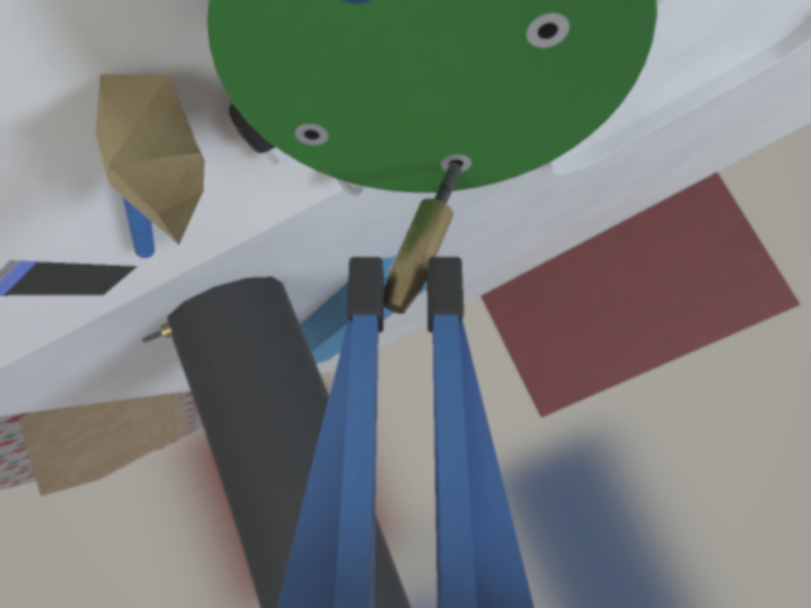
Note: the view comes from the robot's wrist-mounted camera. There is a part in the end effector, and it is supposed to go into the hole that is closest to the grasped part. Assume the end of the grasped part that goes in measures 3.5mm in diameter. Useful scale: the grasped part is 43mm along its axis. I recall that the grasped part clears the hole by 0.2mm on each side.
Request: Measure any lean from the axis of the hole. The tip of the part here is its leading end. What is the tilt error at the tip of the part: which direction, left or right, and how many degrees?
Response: Right, 21.7°
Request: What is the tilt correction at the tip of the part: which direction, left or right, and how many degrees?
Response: Left, 21.7°
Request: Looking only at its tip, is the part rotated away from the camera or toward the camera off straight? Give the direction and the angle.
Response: Away from the camera, 2.6°
